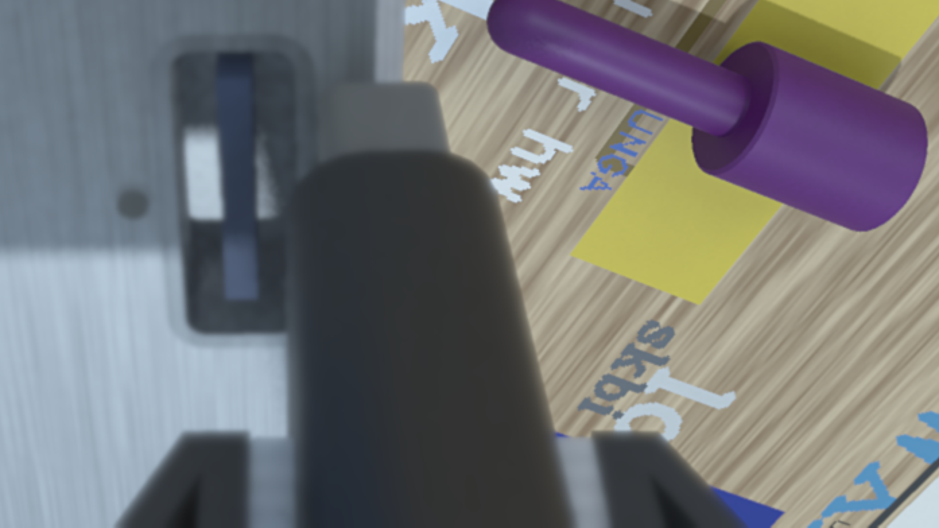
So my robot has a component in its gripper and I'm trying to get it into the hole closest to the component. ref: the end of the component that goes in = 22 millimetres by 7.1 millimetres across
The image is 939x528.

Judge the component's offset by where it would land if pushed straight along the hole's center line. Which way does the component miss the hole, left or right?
right
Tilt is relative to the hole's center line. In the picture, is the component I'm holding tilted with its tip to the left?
Yes
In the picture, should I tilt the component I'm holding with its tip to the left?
No
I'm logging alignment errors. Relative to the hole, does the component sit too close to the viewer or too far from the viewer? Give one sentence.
It sits too far from the viewer.
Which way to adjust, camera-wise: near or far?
Near.
